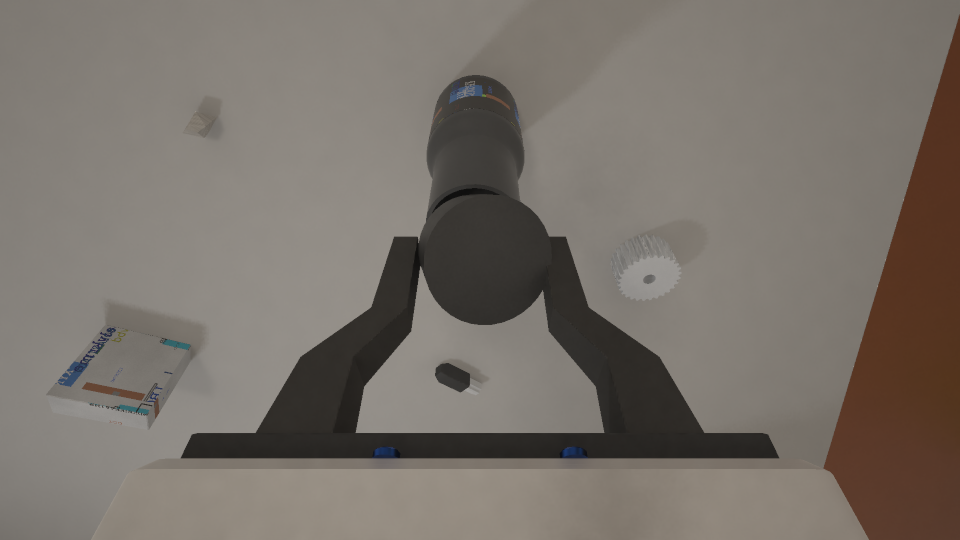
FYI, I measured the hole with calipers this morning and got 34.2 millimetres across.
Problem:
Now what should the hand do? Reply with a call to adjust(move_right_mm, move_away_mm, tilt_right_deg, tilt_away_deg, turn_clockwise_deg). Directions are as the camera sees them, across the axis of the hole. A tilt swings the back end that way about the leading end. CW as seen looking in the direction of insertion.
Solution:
adjust(5.6, 3.7, -13, 29, 0)
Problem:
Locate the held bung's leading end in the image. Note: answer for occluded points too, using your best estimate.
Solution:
[458, 239]
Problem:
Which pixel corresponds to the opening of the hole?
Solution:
[474, 226]
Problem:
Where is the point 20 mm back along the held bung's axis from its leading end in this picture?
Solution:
[472, 249]
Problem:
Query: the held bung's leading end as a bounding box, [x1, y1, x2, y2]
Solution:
[422, 202, 494, 275]
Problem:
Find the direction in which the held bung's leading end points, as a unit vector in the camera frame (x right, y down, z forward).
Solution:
[-0.26, -0.21, 0.94]
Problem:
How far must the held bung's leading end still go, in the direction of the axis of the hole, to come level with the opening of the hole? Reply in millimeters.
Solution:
13 mm
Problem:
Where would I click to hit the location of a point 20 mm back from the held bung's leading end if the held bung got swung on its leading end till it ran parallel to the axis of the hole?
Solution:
[456, 277]
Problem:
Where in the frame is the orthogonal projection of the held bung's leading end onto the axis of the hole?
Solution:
[474, 248]
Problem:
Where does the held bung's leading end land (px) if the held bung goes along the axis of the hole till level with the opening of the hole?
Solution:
[460, 218]
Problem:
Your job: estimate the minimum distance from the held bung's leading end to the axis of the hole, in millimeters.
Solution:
7
